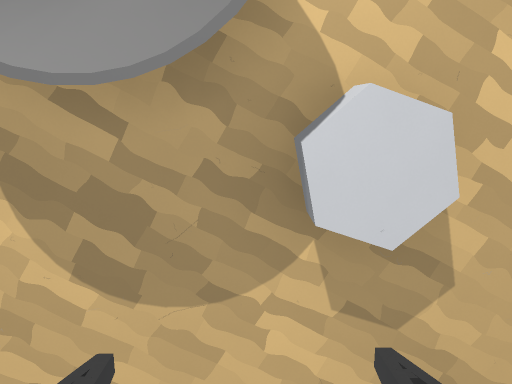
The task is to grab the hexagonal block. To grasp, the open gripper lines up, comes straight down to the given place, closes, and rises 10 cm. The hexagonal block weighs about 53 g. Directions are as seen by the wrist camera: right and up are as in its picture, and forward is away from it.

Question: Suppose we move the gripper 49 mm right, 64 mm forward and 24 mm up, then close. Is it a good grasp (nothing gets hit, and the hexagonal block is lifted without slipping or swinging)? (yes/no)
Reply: no

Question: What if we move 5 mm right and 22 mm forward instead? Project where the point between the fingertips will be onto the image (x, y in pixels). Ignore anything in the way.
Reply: (263, 330)

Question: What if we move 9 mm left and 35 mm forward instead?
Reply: (221, 315)

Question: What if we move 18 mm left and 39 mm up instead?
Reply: (175, 205)

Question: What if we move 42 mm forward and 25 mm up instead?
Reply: (248, 240)

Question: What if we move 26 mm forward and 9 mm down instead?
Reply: (247, 354)
